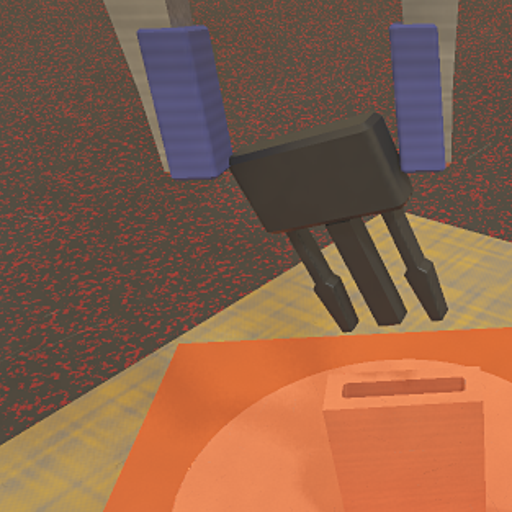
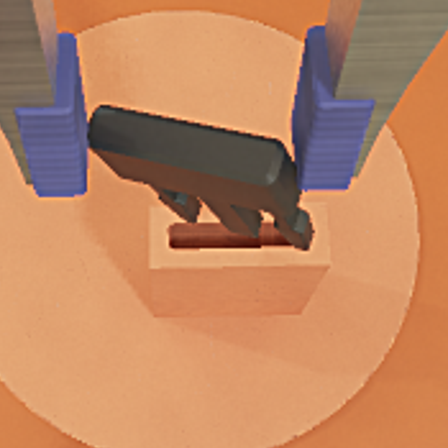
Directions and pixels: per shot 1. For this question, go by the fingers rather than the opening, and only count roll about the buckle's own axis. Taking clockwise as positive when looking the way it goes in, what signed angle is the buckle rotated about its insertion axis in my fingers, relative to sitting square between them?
21.0°

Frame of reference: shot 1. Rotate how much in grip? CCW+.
+21.0°

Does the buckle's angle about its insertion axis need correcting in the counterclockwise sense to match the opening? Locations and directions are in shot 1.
Yes.

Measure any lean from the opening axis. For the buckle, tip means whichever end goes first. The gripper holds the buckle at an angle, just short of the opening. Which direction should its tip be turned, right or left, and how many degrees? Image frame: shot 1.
Left, 18.0 degrees

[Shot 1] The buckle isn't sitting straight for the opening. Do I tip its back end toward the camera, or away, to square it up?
Toward

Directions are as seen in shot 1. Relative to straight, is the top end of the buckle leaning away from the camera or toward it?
It leans 4.4 degrees away from the camera.

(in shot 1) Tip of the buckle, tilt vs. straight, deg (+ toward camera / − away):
4.4°

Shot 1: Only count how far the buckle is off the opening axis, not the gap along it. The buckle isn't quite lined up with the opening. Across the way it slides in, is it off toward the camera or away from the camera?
toward

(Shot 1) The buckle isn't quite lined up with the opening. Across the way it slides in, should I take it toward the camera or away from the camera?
away
